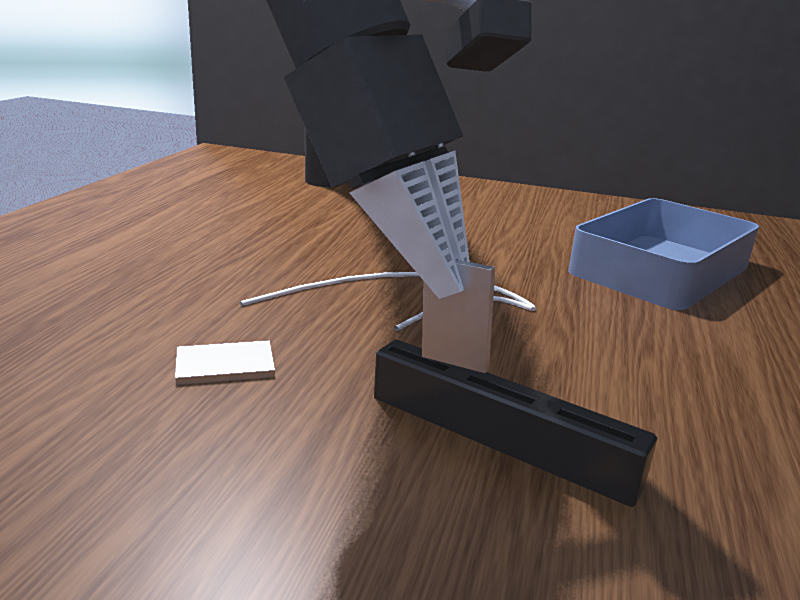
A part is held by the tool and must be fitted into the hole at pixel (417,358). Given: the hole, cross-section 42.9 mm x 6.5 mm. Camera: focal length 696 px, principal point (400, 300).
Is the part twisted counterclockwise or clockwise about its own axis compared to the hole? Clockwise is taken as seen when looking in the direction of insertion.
Counterclockwise
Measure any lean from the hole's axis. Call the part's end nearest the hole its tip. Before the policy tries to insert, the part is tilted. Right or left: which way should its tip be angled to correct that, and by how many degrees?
Left, 3 degrees
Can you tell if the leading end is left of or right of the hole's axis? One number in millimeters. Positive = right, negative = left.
23
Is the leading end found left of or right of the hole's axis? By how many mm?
Right, 23 mm
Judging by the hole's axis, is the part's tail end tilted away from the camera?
Yes
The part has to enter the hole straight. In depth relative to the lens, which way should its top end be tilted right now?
Toward the lens
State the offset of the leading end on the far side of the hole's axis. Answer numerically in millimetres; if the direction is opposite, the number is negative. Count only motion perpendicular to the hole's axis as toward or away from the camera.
-16
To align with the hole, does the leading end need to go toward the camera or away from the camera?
Away
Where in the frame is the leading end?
(454, 363)
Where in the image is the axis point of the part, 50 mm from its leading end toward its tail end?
(457, 286)
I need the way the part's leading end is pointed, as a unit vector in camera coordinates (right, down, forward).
[-0.01, 0.92, 0.38]
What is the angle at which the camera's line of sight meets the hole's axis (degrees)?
61°
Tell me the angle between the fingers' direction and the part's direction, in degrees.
28°
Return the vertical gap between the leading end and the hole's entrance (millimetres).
8 mm
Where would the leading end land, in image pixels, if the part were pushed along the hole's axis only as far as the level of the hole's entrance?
(453, 374)
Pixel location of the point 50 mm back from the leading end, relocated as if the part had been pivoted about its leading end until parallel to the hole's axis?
(462, 287)
